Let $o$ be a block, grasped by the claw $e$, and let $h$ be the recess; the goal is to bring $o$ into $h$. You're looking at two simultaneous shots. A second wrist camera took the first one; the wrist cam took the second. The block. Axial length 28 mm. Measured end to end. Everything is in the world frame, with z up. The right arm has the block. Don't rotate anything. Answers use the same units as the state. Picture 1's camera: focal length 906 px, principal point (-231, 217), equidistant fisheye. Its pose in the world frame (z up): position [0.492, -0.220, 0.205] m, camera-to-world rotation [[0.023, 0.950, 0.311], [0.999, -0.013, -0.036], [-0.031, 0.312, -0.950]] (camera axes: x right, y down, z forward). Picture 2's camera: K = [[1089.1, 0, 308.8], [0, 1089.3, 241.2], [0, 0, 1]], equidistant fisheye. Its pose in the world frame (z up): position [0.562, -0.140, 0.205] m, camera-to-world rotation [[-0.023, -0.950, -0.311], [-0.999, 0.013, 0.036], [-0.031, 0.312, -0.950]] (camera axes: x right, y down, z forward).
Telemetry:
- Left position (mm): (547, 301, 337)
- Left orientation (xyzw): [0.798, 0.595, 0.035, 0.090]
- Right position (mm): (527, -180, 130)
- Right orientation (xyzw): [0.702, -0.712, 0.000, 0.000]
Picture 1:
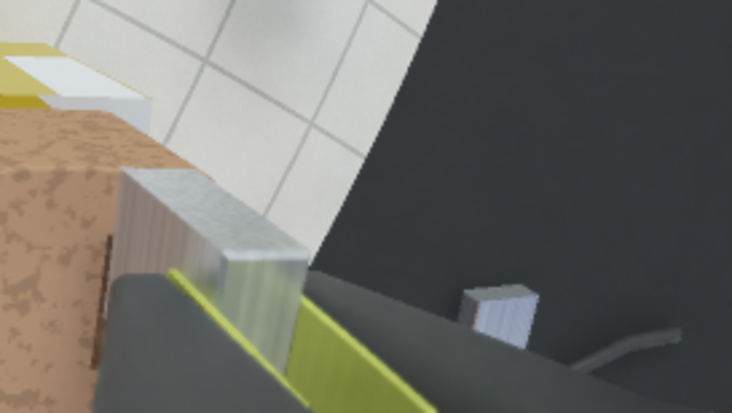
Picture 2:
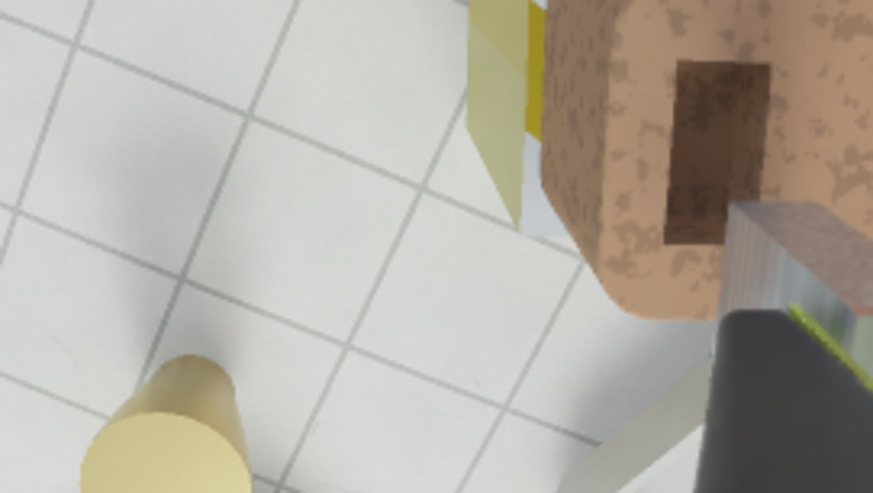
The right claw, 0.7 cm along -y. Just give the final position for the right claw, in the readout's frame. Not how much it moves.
(527, -187, 130)
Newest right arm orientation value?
[0.702, -0.712, 0.000, 0.000]
